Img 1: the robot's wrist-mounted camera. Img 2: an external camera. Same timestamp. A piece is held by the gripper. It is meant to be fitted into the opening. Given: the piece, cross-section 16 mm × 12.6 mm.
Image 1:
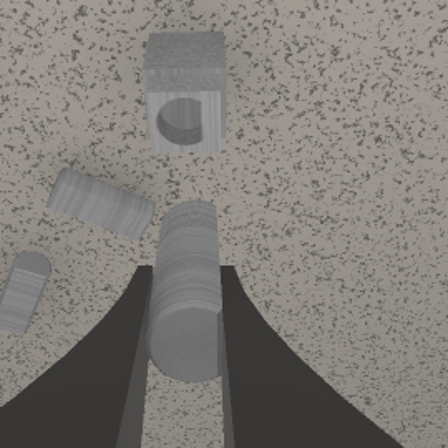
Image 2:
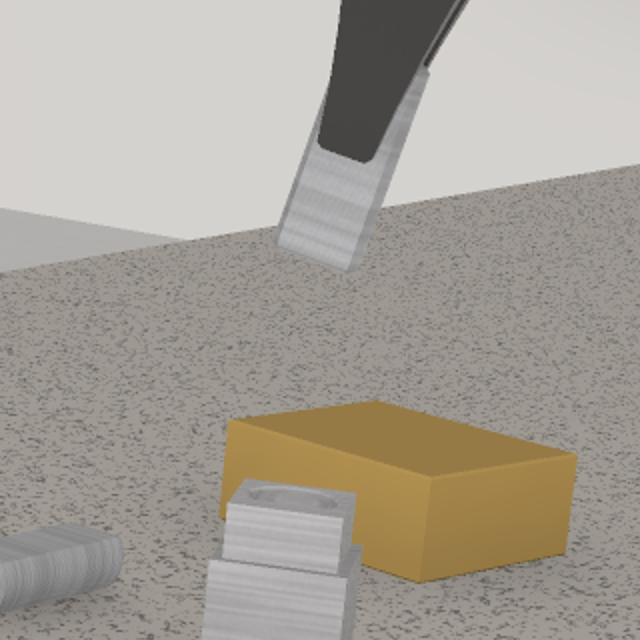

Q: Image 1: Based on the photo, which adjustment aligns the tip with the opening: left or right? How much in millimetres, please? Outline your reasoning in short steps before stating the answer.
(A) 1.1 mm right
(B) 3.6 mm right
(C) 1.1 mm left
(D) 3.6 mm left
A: Tip at [195, 231], opening at [184, 123]
Gap along the axis ≈ 44.6 mm
Pushed straight in, it lands at [197, 123]
Its miss has a component of 12.6 px right
Scale that way ≈ 3.47 px/mm
Offset = 12.6 / 3.47 = 3.6 mm
Final answer: D

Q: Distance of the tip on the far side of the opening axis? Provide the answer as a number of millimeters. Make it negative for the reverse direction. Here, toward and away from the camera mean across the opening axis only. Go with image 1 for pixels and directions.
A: 0.0

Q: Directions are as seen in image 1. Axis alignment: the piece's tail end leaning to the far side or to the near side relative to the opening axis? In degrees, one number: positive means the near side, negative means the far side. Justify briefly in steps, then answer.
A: Tip at [195, 231]
30 mm back along its center line: [194, 315]
If it were straight, that would be at [193, 346]
The difference has a component of 27.1 px to the near side
At about 3.78 px/mm, that's 27.1 / 3.78 = 7.2 mm
Its tail end leans asin(7.2 / 30) = 14° that way, so its tip points to the far side
Final answer: 14
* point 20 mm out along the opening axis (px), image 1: [182, 164]
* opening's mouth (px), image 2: [293, 497]
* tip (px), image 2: [314, 258]
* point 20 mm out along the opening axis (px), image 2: [304, 390]
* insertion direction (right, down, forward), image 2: [-0.07, 0.97, 0.22]
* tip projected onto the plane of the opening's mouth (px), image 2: [288, 502]
